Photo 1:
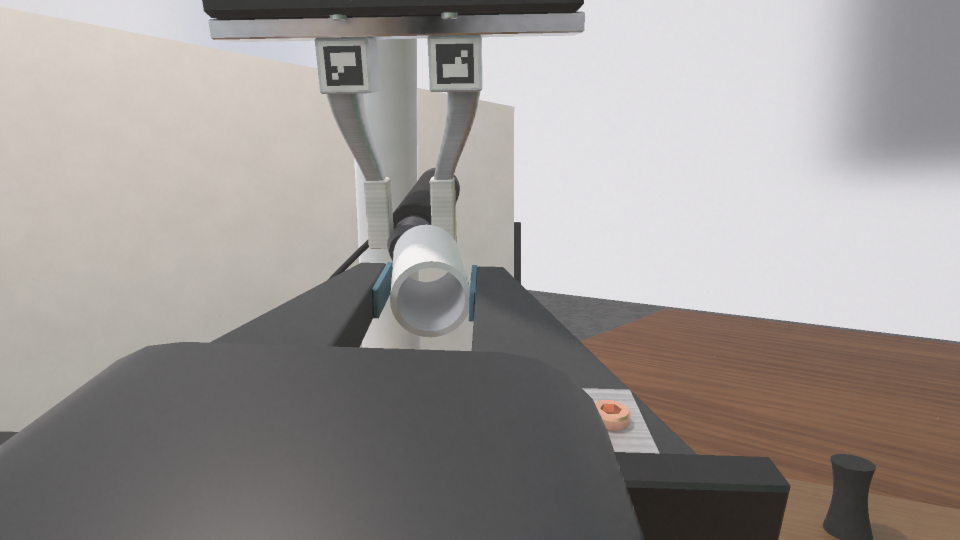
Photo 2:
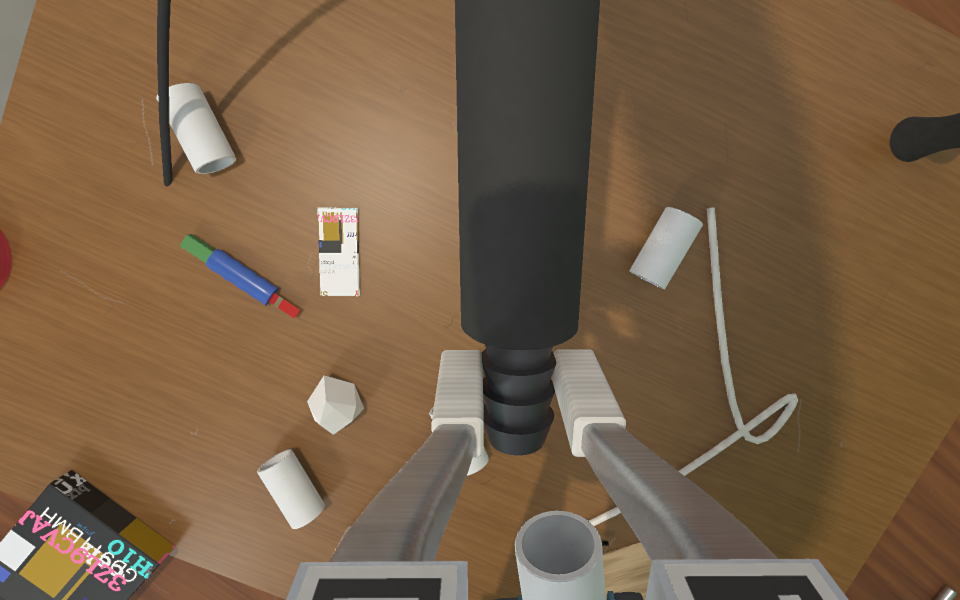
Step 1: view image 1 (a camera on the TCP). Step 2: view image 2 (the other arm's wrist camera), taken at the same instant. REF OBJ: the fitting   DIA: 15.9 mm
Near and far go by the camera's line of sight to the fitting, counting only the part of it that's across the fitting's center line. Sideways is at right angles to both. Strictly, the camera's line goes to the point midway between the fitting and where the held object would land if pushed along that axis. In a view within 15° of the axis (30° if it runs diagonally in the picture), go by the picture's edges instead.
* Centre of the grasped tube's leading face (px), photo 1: x=426, y=256
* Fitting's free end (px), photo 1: x=407, y=251
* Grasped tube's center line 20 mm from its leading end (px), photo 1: x=428, y=278
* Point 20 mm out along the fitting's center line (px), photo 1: x=398, y=268
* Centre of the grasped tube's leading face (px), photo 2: x=557, y=542
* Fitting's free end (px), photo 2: x=516, y=437
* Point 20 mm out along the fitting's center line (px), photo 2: x=514, y=510
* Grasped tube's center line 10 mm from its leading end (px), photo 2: x=561, y=575
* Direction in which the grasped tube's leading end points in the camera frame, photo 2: [-0.14, -0.93, -0.35]
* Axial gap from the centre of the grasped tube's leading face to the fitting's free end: 24.3 mm
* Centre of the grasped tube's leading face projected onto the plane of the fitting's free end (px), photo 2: x=563, y=452
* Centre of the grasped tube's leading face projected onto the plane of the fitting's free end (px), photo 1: x=433, y=236
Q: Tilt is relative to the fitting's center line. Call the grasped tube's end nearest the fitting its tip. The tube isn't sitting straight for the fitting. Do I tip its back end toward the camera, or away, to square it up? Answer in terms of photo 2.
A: Toward
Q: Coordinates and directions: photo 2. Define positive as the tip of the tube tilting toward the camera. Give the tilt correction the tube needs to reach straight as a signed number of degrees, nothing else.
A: -2.1
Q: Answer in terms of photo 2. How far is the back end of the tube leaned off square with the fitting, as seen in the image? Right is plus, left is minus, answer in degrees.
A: 7.5°
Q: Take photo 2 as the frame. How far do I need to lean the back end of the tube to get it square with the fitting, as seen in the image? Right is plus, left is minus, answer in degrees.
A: -7.5°
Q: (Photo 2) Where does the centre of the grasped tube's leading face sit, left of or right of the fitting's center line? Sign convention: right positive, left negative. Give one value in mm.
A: 10.0
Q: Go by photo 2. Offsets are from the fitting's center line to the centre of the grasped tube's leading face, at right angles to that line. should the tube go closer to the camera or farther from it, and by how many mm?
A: farther from the camera, 3.8 mm
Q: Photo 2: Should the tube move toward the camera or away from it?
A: away
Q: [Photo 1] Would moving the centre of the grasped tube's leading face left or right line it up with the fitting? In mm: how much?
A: 6.2 mm left
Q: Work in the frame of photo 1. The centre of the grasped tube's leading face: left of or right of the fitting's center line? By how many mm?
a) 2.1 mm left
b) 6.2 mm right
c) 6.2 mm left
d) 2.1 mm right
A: b
